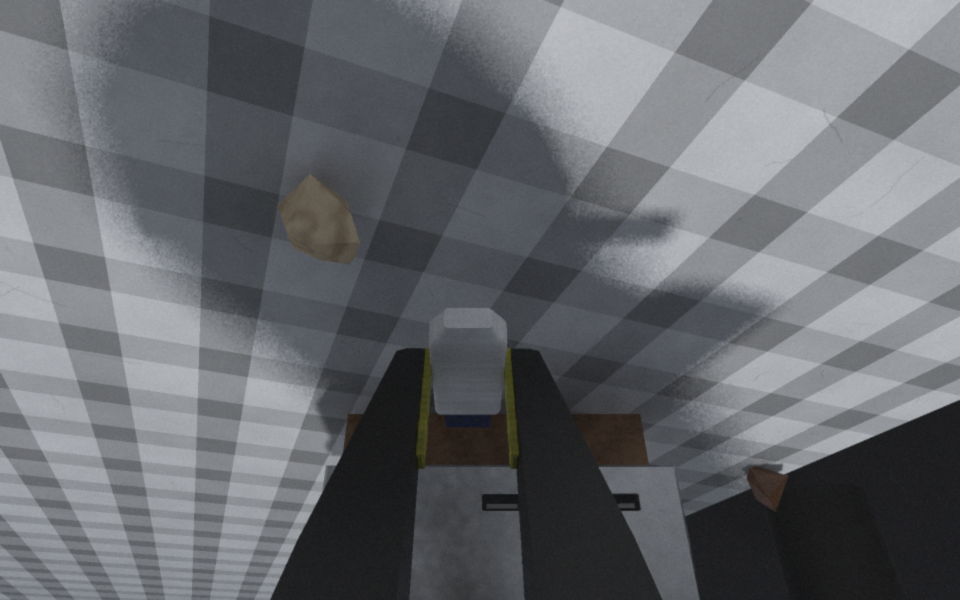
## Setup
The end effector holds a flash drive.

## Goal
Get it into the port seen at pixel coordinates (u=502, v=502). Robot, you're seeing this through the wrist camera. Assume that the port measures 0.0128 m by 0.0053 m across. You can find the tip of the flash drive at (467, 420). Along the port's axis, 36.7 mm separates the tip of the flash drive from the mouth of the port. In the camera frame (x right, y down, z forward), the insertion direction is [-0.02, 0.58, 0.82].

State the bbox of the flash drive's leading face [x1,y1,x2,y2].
[445, 412, 489, 427]

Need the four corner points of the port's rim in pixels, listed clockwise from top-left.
(481, 494), (522, 493), (523, 511), (481, 511)

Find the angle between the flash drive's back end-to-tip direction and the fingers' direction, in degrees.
71.7 deg

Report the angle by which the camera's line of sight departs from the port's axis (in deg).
16.9 deg

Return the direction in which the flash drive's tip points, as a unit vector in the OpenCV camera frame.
[-0.02, 0.58, 0.82]

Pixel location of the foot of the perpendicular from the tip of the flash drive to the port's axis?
(509, 460)

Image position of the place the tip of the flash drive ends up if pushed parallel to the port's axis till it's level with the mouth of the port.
(467, 467)

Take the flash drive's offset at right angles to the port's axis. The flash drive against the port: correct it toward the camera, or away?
toward the camera

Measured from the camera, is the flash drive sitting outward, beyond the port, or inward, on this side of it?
Outward

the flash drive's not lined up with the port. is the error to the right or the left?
to the left

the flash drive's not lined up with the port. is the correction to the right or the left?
to the right
